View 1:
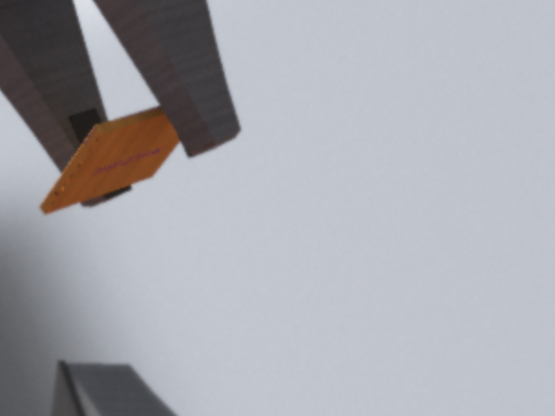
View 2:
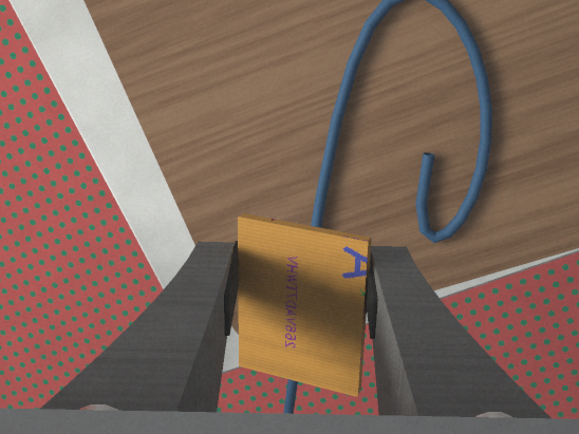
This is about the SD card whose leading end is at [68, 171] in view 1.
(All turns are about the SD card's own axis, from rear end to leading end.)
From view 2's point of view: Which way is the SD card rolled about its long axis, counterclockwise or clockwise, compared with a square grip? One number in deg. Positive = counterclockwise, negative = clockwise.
-20

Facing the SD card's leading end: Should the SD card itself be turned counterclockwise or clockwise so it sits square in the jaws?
Clockwise

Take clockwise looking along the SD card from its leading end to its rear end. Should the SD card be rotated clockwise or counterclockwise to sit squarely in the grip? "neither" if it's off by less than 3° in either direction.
Clockwise

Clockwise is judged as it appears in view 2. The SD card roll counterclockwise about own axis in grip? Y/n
No
